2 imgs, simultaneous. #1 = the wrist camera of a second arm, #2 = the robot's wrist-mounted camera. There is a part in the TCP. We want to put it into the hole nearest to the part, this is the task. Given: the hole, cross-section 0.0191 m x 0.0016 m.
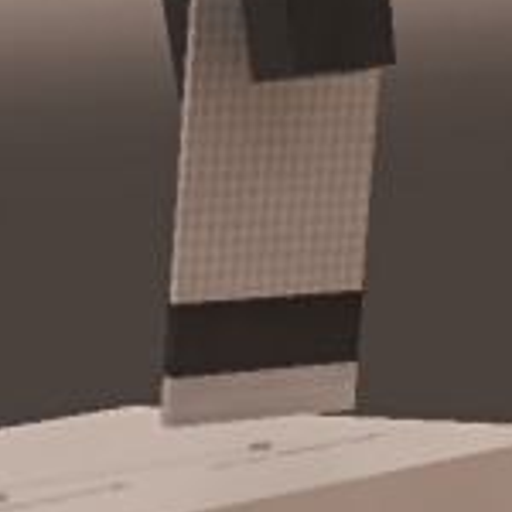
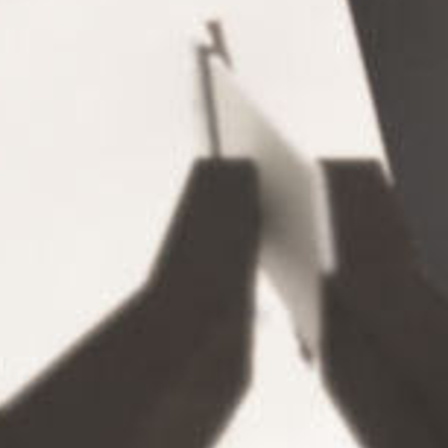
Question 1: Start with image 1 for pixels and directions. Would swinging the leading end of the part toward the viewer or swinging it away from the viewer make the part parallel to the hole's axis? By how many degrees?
7° toward

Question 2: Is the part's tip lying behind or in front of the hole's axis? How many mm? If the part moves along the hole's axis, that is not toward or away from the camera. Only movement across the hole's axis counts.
2.3 mm behind

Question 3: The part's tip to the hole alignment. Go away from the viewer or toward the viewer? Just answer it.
toward

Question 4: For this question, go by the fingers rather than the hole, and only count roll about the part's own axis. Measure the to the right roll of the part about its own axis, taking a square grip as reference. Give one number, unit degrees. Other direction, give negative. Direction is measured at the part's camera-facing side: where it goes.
7

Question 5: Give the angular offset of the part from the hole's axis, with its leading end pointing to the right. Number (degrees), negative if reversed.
-8

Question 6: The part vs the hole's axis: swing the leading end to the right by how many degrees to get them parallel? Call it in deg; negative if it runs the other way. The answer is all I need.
8

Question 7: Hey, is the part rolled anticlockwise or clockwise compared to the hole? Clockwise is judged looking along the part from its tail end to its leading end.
clockwise

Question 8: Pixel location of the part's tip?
x=259, y=417

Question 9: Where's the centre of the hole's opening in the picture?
x=295, y=451

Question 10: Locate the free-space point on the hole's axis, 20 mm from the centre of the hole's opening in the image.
x=279, y=200

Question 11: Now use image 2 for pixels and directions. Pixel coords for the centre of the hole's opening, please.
x=233, y=98

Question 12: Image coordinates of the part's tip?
x=205, y=115

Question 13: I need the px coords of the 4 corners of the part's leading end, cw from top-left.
x=189, y=37, x=199, y=36, x=220, y=191, x=211, y=193

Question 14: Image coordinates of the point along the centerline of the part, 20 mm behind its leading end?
x=243, y=167

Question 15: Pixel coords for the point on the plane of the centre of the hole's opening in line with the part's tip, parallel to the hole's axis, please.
x=205, y=108

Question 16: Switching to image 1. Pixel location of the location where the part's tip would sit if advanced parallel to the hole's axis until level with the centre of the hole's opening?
x=261, y=449
